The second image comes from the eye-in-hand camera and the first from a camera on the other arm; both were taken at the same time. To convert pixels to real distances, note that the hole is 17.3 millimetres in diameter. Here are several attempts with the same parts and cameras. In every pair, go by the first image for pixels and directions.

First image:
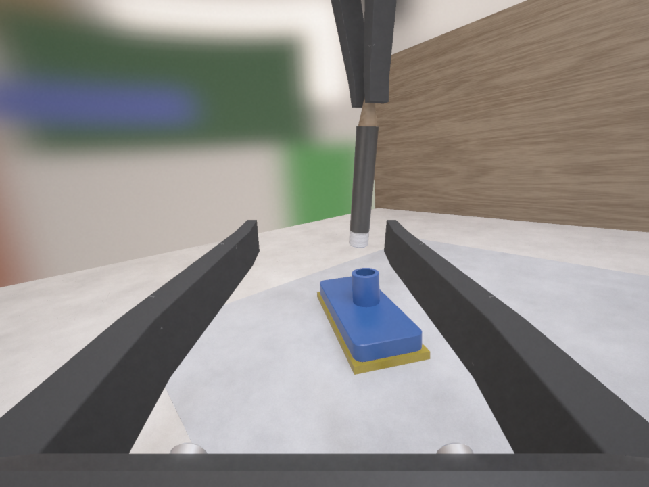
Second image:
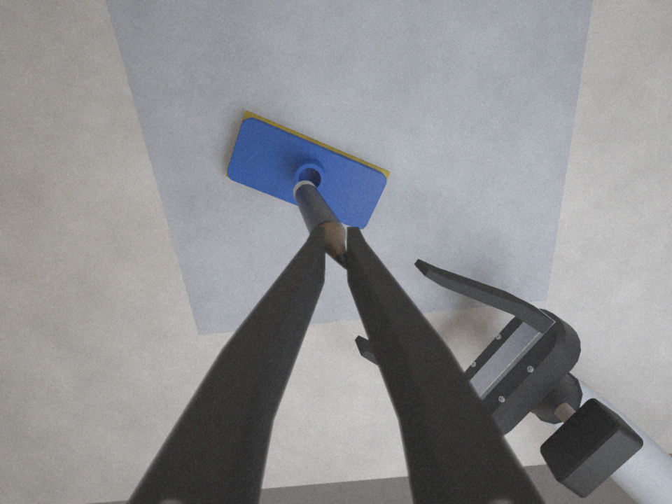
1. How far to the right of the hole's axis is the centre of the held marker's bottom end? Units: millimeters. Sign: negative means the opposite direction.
-5
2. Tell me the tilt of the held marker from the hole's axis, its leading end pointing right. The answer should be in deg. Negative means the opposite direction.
-6
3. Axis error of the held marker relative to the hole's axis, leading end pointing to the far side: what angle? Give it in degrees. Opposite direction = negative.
6
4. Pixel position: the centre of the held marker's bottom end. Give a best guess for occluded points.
(358, 244)

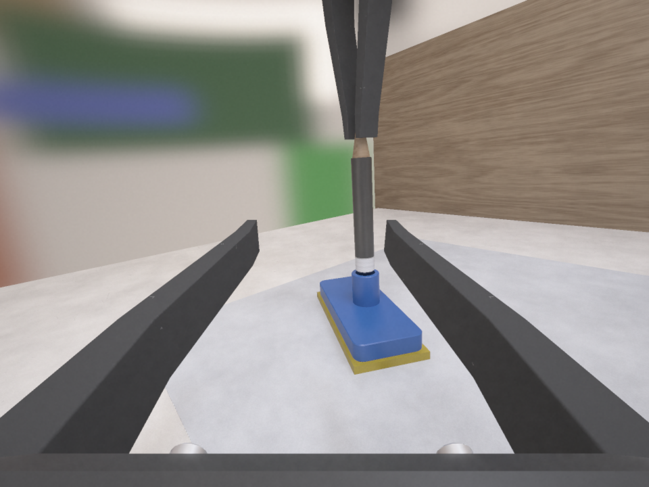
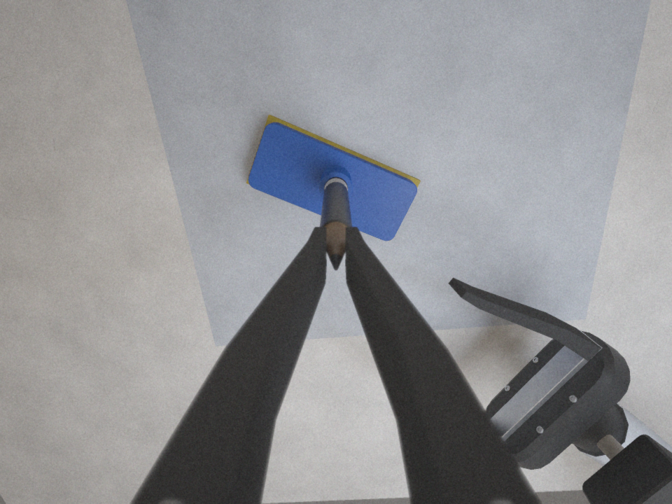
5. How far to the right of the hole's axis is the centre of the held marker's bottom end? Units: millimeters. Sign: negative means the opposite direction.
0
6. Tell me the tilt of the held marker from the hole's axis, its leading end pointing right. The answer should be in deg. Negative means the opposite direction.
0
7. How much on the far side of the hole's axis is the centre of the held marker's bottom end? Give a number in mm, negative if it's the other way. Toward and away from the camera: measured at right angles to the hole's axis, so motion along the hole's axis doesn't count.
0
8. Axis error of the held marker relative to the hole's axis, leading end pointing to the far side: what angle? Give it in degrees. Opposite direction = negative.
0
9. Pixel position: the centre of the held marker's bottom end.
(365, 269)

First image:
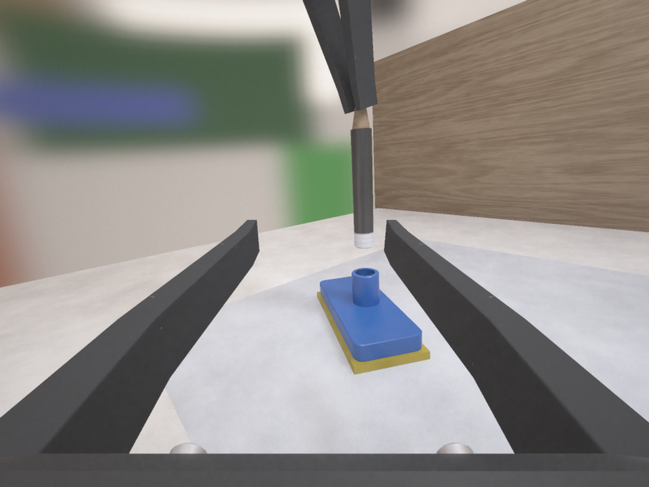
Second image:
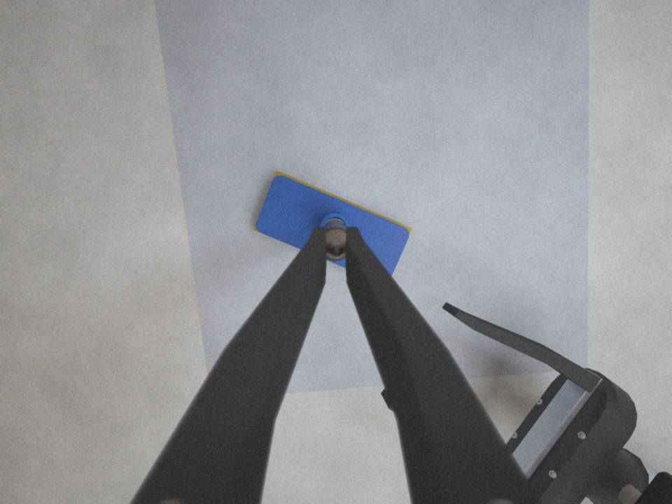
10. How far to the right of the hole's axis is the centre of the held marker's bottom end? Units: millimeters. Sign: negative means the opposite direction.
0
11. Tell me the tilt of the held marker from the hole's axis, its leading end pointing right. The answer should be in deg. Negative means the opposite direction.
-1
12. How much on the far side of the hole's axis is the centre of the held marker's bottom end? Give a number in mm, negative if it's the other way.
0
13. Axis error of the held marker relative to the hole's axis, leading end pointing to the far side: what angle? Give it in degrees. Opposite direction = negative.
0
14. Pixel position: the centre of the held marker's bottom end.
(364, 246)

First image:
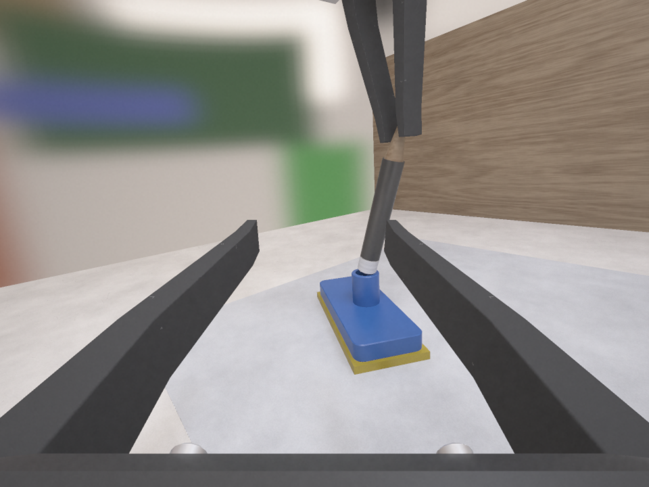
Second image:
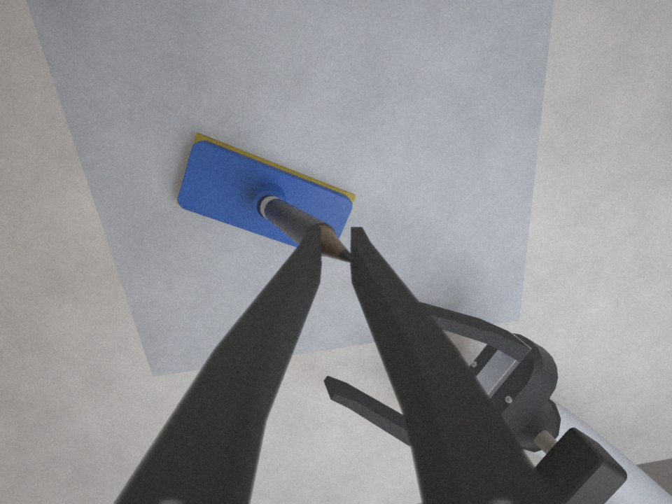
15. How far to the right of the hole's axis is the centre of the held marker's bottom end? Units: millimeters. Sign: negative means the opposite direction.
1
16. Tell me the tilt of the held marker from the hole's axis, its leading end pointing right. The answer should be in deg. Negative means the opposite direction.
-14
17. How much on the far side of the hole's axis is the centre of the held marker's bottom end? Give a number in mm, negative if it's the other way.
-1
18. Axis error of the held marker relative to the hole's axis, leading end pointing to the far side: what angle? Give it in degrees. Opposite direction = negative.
9
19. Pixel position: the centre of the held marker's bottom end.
(366, 269)
